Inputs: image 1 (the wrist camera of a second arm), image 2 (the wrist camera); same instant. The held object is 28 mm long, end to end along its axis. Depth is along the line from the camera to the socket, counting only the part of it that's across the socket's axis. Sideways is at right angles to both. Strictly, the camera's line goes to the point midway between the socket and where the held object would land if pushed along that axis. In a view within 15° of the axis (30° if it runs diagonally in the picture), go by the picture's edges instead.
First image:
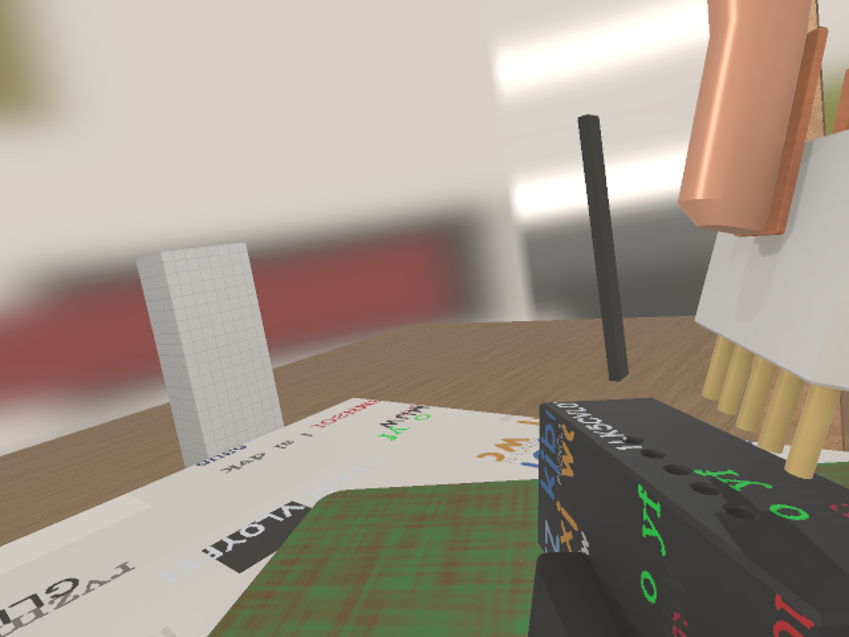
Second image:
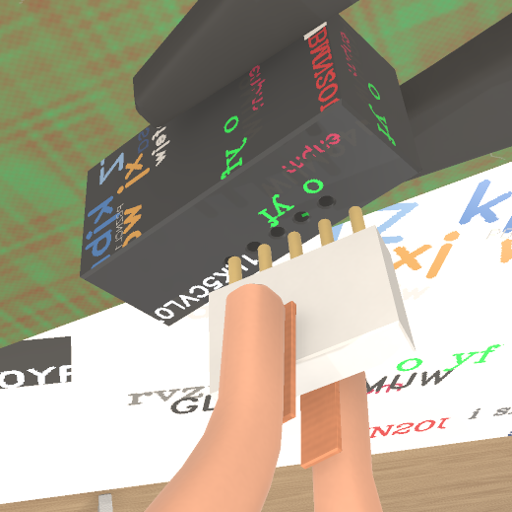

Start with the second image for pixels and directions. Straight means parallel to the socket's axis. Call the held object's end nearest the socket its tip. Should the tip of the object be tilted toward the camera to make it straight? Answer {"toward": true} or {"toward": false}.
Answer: {"toward": true}

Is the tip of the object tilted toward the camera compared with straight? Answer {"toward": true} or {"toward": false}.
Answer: {"toward": false}

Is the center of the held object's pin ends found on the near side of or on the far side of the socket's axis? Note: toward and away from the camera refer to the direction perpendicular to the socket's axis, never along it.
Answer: Near side

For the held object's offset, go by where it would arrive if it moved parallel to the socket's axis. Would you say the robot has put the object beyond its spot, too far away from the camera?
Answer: No

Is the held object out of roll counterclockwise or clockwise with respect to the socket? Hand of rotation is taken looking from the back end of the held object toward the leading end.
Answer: Clockwise

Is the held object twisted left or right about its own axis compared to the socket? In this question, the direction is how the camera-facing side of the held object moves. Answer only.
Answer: Right

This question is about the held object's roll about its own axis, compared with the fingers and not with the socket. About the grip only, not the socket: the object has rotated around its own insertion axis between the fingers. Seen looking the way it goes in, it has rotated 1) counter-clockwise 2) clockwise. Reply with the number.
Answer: 2

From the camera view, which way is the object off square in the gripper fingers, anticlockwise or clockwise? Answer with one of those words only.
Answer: clockwise

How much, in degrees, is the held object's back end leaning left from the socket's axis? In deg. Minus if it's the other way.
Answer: 0
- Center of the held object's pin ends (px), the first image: (746, 428)
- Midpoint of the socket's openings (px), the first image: (677, 469)
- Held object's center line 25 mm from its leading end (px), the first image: (819, 184)
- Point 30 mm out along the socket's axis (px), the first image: (688, 205)
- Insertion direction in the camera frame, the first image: [0.01, 0.99, 0.11]
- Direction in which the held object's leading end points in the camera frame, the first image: [-0.16, 0.97, 0.20]
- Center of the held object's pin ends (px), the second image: (294, 236)
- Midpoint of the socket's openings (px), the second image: (277, 233)
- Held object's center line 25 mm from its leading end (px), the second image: (310, 355)
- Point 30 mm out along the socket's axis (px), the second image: (296, 394)
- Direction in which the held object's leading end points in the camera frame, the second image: [-0.09, -0.57, 0.82]
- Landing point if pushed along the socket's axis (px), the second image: (290, 204)
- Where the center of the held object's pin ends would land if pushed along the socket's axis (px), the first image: (742, 489)

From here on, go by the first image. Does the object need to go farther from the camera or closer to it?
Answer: Farther from the camera, by 2 mm.
